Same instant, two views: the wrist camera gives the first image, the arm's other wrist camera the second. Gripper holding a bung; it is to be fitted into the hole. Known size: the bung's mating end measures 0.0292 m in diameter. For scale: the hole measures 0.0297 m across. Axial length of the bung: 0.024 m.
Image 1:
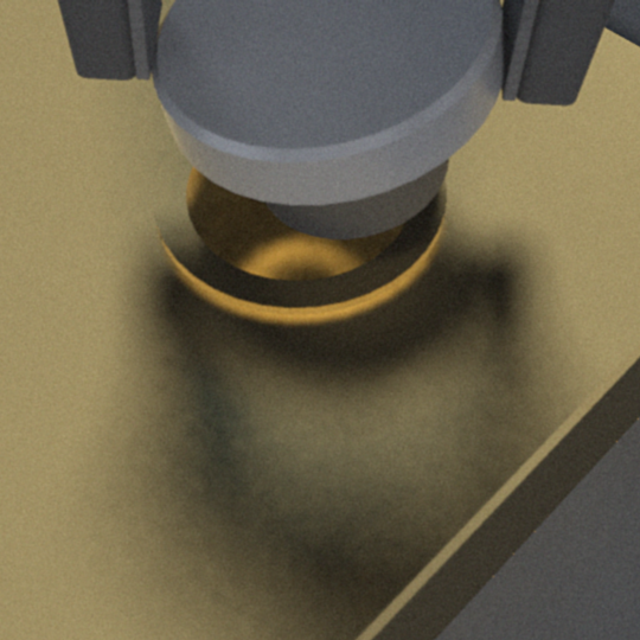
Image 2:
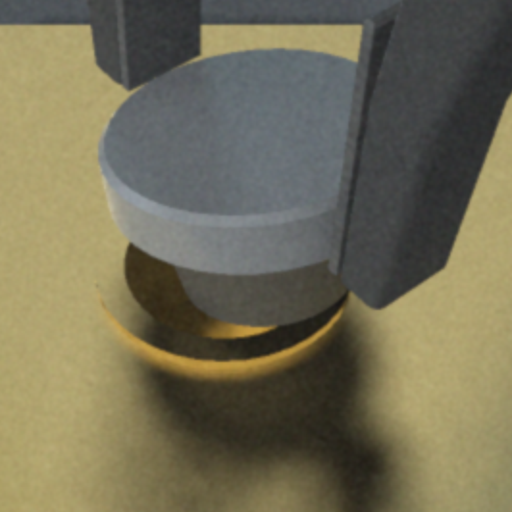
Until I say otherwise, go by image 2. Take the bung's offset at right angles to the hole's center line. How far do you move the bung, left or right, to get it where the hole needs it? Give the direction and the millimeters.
6.4 mm left
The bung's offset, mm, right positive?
6.4 mm
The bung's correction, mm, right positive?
-6.4 mm
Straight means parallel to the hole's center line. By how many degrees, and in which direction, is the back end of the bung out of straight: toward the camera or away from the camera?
7°, away from the camera
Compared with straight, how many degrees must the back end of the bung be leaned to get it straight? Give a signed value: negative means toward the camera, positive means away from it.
-7°
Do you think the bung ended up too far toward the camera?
Yes
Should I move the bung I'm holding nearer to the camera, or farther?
I should move it farther.
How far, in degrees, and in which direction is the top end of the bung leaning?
5° to the left
